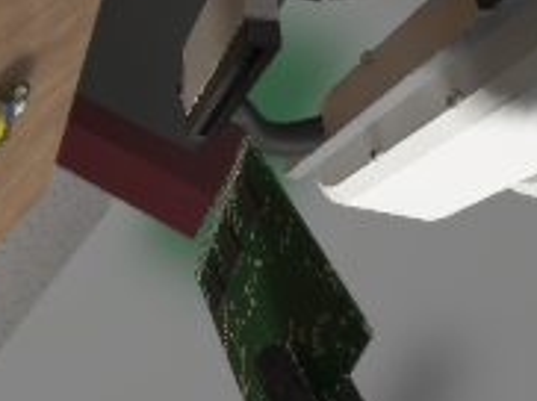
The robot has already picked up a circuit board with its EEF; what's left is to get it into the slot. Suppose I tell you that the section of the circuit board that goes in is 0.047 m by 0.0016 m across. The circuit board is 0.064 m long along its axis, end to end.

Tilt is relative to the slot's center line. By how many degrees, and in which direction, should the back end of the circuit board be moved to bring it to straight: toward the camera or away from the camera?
28°, away from the camera

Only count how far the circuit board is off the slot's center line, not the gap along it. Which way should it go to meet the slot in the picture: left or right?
Right

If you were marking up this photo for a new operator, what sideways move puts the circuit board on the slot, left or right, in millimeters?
Right, 4 mm

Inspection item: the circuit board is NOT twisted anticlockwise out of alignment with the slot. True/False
True

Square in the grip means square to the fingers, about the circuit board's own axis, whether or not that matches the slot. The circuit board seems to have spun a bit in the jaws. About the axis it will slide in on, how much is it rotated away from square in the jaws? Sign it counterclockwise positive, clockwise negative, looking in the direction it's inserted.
-9°

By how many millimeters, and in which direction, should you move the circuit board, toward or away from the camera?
8 mm toward the camera

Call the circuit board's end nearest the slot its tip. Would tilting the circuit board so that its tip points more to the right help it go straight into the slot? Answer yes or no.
yes
